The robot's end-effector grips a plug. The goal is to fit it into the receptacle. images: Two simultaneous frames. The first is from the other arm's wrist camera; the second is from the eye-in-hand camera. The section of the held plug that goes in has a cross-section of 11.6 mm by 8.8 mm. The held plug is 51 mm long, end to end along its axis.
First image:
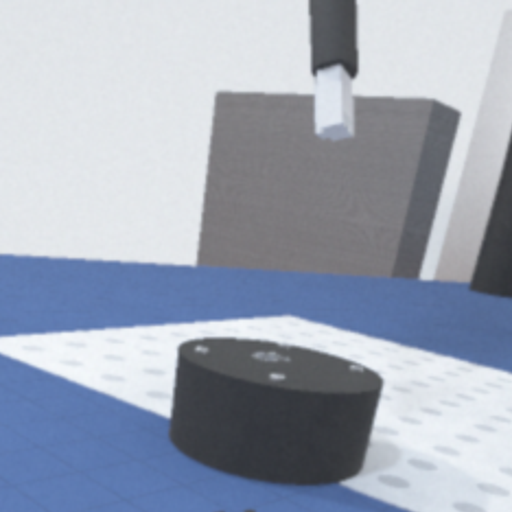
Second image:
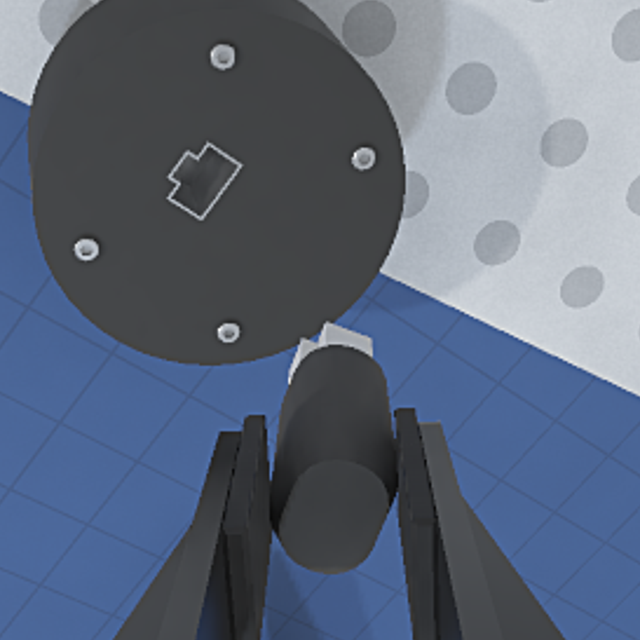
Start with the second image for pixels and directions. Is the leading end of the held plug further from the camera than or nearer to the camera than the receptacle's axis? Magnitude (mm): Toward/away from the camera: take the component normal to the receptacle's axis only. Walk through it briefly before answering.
The second image: tip at (333, 367), receptacle at (204, 181)
The first image: tip at (337, 132), receptacle at (271, 357)
Let g be the gap along the axis, d the offset away from the second image's camera, and s the offset to the right in the second image
s ≈ 6.9 mm
In the second image it looks 29.5 mm out along the axis: 0.39 g + 0.92 d - 0.04 s = 29.5
In the first image it looks 65.2 mm out along the axis: 0.98 g - 0.19 d + 0.07 s = 65.2
Solving: g = 66.8 mm, d = 4.0 mm
So: Further, 4.0 mm

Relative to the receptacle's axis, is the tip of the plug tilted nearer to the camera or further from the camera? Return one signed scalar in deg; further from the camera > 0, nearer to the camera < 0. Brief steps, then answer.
Tip at (333, 367)
50 mm back along its center line: (333, 513)
If it were straight, that would be at (444, 602)
The difference has a component of 108.1 px nearer to the camera
At about 7.27 px/mm, that's 108.1 / 7.27 = 14.9 mm
Its back end leans asin(14.9 / 50) = 17° that way, so its tip points further from the camera
So: 17

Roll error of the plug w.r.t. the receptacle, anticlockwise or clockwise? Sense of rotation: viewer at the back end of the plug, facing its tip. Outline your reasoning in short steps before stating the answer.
Across its tip, its midline runs from (303, 356) to (363, 378)
Matched to the receptacle, that would run from (307, 348) to (358, 385)
So it's rolled about 17° anticlockwise
So: Anticlockwise

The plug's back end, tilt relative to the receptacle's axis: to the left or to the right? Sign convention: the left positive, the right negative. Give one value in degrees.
8
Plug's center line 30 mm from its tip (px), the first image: (333, 15)
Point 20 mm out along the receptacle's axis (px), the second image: (222, 226)
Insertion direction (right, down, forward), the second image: [-0.23, -0.54, 0.81]
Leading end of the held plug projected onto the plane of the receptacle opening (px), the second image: (248, 186)
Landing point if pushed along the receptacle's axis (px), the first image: (294, 362)
